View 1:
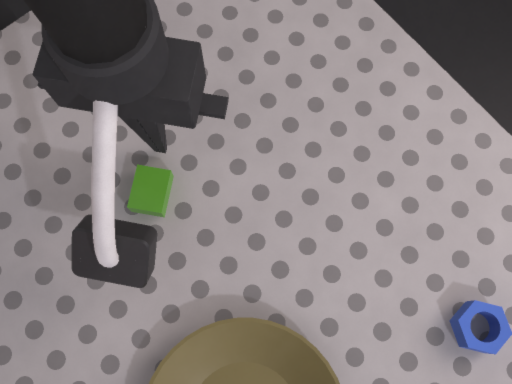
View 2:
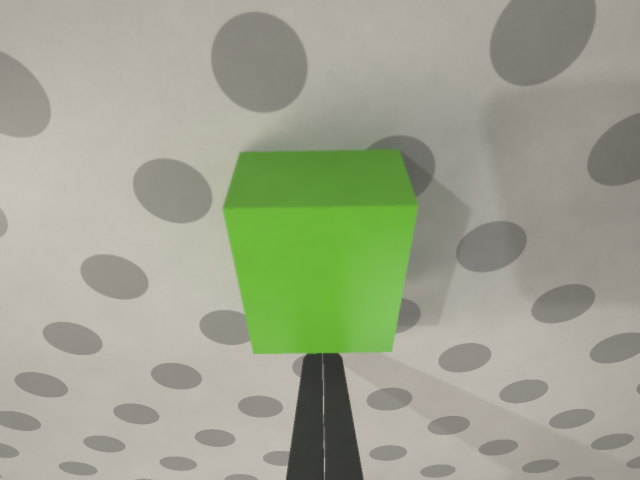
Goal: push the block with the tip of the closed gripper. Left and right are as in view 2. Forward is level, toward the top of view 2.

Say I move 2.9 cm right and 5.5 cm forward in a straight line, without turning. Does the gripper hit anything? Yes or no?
Yes
